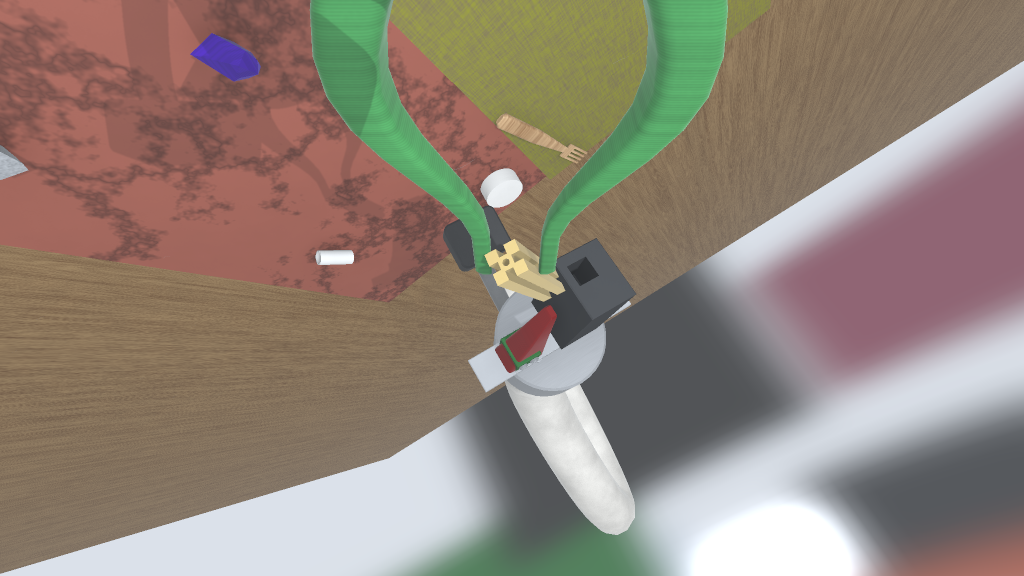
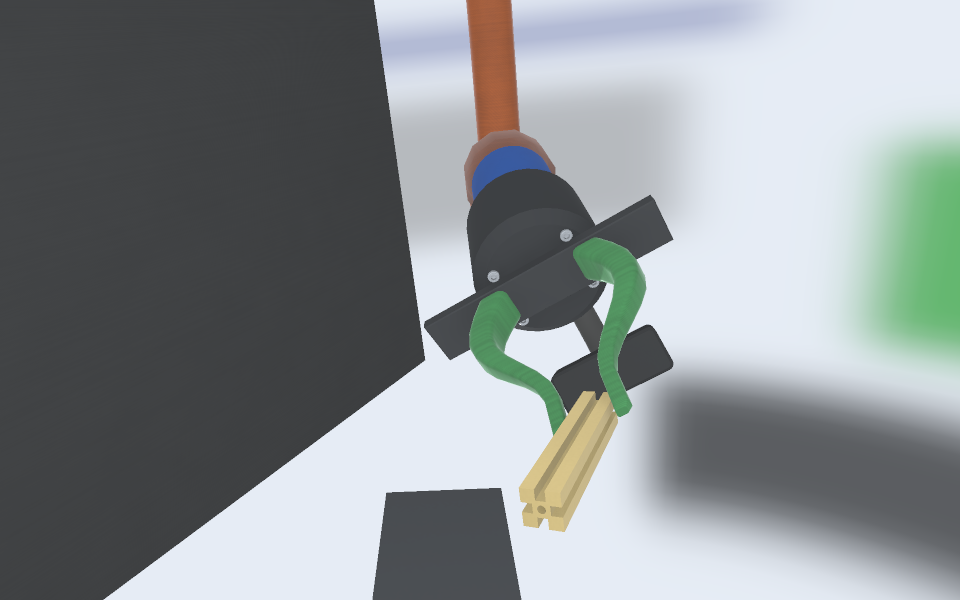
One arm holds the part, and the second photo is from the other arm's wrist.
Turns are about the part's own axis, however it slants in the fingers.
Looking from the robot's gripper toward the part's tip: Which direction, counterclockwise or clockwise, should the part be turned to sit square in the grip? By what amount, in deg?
24 degrees clockwise
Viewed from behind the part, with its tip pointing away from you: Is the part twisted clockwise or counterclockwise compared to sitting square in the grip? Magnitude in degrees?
24 degrees counterclockwise
